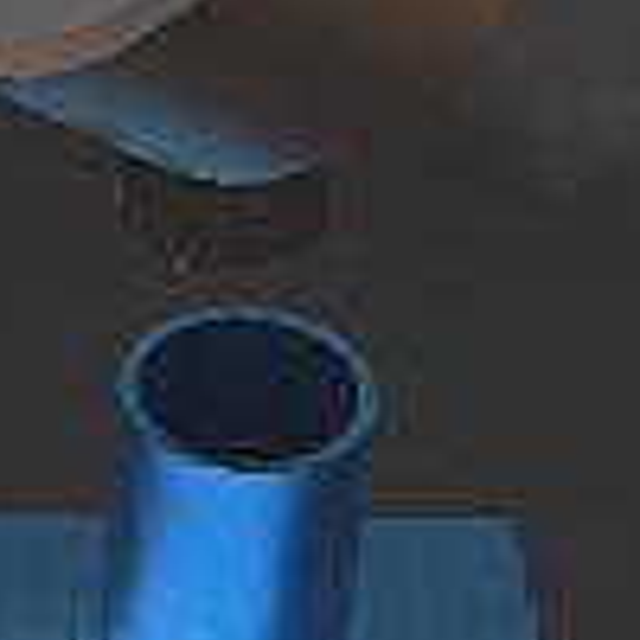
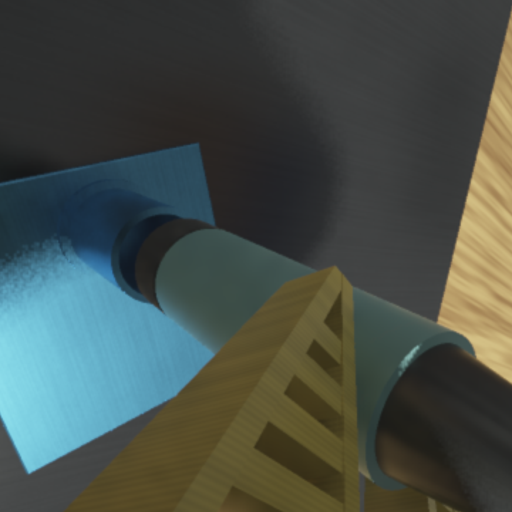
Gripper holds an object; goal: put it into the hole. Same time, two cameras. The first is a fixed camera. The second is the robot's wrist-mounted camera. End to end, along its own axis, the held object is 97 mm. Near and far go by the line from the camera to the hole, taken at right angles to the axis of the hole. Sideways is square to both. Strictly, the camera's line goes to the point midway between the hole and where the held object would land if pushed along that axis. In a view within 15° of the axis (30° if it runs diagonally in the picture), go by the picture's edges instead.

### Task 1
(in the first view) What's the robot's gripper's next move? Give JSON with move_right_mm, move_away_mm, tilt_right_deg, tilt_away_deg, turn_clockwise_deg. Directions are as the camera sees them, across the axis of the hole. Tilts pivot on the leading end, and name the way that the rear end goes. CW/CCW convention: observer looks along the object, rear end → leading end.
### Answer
{"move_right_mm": 3.1, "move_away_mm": -2.9, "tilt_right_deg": 2, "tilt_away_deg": 0, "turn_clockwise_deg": 0}
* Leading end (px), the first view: [226, 210]
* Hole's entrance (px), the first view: [248, 388]
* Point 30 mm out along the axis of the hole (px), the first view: [280, 85]
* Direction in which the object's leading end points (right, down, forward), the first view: [-0.03, 0.75, 0.66]
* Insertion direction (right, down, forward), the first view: [-0.06, 0.76, 0.65]
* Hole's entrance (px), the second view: [163, 256]
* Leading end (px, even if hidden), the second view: [182, 264]
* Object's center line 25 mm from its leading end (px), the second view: [256, 308]
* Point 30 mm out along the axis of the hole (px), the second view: [242, 298]
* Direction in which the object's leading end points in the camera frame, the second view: [-0.68, -0.27, 0.68]
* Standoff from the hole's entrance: 15 mm
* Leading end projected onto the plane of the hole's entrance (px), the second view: [146, 245]
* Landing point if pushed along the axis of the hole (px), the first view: [210, 361]
